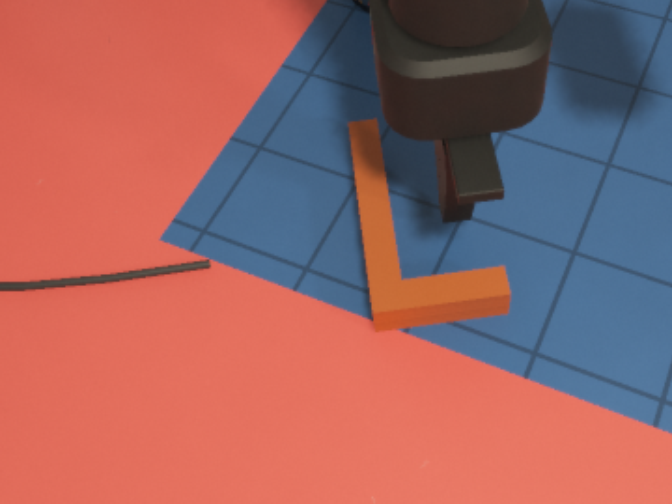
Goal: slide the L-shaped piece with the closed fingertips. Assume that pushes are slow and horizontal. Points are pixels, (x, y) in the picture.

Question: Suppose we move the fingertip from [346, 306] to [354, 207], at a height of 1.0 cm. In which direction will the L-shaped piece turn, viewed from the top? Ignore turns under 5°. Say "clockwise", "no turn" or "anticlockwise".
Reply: no turn
